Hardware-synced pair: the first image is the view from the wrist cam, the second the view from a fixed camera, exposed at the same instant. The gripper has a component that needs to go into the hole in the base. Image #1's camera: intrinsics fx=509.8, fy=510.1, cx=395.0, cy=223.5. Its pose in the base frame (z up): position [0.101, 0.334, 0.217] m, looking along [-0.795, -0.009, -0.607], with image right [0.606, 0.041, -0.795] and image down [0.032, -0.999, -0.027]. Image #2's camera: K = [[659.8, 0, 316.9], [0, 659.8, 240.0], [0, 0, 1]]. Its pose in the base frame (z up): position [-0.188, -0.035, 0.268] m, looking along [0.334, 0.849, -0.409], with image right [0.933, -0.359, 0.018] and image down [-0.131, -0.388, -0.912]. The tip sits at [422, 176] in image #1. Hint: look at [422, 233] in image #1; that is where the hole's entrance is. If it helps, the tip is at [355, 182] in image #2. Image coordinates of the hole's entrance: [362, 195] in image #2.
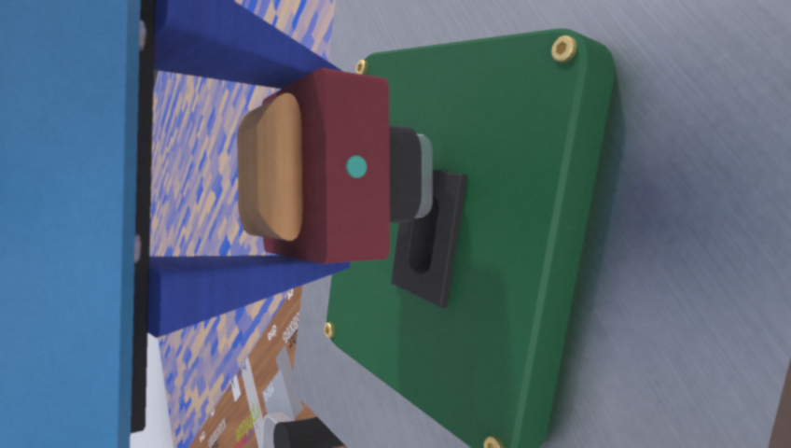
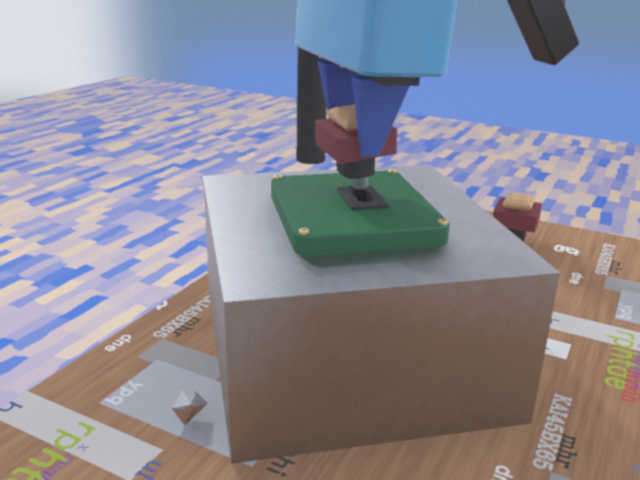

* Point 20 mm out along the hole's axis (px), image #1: [366, 232]
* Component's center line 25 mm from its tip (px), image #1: [344, 173]
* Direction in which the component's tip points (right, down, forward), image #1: [0.84, -0.02, 0.55]
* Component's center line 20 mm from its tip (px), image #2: [355, 154]
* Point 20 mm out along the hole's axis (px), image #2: [363, 165]
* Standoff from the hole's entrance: 0.31 cm
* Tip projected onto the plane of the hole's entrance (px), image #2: [355, 186]
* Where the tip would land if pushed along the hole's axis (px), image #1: [430, 177]
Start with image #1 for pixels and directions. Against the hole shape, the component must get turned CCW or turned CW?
CW
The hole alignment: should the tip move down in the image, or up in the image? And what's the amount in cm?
1.65 cm down
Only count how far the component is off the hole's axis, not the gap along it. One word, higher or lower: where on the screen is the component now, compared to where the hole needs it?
higher
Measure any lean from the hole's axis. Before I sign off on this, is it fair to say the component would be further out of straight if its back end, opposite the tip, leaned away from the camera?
Yes
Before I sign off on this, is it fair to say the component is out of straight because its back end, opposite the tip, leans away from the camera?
Yes
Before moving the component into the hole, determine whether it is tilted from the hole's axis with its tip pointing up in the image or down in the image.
Up
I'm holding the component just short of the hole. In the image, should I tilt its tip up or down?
Down
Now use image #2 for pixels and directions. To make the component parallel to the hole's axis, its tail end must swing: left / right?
Right
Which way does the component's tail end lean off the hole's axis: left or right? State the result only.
Left
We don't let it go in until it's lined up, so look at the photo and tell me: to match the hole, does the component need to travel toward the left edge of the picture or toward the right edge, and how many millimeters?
Toward the right edge, 4.8 mm
